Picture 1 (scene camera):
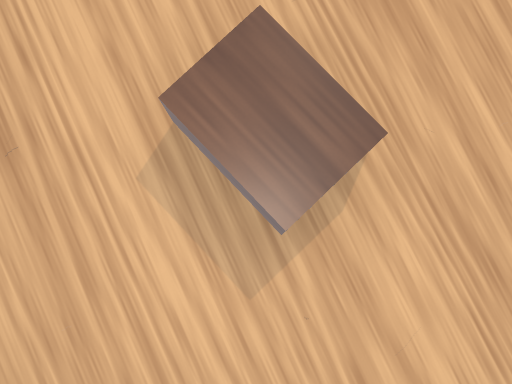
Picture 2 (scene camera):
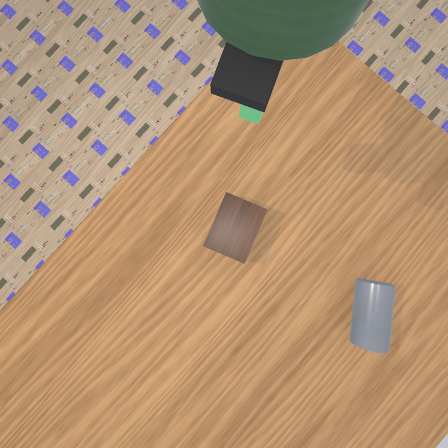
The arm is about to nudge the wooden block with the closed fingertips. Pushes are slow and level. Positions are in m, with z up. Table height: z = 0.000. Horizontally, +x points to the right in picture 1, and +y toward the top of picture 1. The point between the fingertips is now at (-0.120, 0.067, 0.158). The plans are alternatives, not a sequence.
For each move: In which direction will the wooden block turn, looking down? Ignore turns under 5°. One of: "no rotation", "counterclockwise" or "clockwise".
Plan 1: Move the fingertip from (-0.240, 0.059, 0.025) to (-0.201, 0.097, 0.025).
no rotation
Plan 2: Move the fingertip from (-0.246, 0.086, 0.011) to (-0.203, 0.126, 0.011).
clockwise
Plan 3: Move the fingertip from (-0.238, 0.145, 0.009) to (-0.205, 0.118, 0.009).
no rotation
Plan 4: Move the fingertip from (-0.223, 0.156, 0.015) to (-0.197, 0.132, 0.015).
clockwise
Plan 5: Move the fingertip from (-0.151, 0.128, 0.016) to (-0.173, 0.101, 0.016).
clockwise
